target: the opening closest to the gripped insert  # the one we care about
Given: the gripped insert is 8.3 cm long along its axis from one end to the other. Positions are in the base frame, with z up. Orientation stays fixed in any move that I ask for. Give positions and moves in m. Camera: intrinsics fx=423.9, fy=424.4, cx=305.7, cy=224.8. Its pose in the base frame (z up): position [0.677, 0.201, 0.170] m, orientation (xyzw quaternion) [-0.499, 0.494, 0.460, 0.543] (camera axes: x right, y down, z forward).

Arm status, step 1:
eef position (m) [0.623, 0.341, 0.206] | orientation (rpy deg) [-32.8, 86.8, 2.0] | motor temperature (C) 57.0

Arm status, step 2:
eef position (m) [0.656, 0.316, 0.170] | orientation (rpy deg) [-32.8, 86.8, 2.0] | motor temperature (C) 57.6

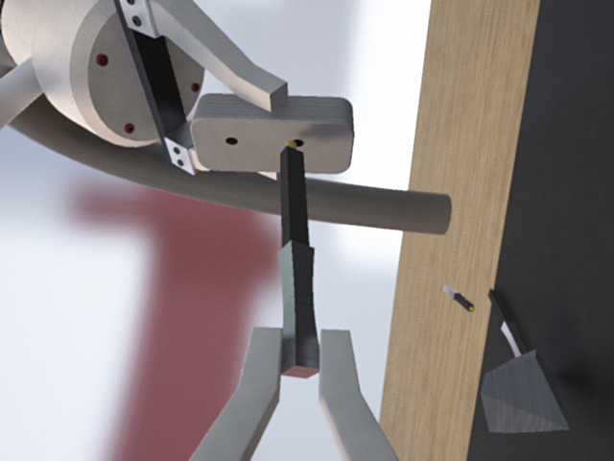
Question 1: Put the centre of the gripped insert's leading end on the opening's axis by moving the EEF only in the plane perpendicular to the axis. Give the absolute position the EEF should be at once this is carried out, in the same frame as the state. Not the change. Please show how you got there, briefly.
Now at [0.656, 0.316, 0.170]
Move by [-0.002, 0.002, -0.002]
x: 0.656 - 0.002 = 0.654
y: 0.316 + 0.002 = 0.318
z: 0.170 - 0.002 = 0.168
Final answer: [0.654, 0.318, 0.168]

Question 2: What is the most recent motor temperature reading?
57.6 C

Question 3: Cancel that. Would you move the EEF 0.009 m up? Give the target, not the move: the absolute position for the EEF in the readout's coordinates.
[0.656, 0.316, 0.179]
